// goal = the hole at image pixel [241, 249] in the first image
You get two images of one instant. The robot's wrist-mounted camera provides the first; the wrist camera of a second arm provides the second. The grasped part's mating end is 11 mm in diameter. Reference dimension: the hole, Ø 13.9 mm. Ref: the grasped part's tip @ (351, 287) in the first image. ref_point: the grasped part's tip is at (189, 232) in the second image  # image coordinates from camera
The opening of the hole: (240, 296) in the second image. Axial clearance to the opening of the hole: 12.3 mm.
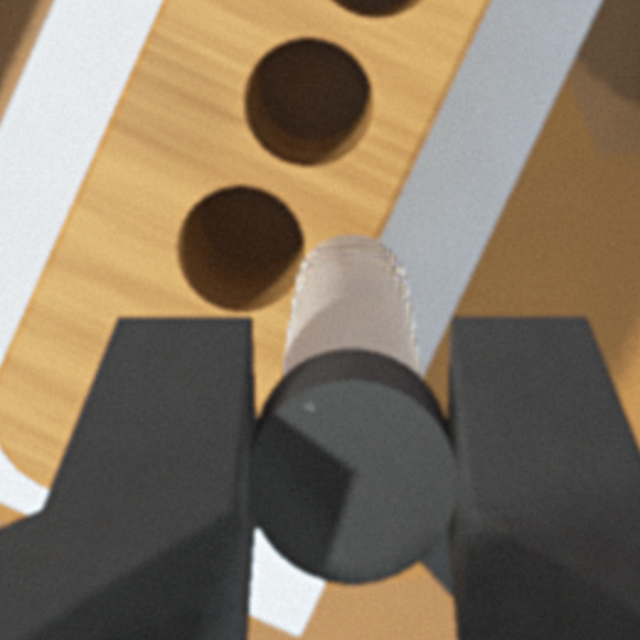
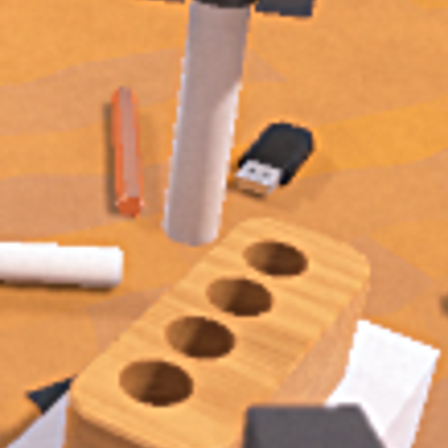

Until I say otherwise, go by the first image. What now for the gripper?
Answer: Shift the grasped part 11.9 mm to the left and 1.5 mm toward the top of the picture. Then push it straight in.
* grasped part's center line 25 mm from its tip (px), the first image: (351, 350)
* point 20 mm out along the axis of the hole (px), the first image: (225, 288)
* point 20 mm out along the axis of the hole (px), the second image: (255, 210)
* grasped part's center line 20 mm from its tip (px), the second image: (202, 142)
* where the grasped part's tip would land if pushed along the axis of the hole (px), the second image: (181, 284)
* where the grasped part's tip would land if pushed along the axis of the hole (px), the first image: (351, 263)

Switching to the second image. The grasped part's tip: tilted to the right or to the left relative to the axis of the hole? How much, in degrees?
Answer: 0.2 degrees right

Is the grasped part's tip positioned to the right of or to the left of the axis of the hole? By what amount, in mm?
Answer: 11.9 mm left

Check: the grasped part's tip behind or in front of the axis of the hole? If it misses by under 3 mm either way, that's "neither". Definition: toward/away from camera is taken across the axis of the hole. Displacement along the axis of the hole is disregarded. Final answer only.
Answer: neither

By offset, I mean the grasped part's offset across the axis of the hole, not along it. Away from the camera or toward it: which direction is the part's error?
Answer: Away from the camera.
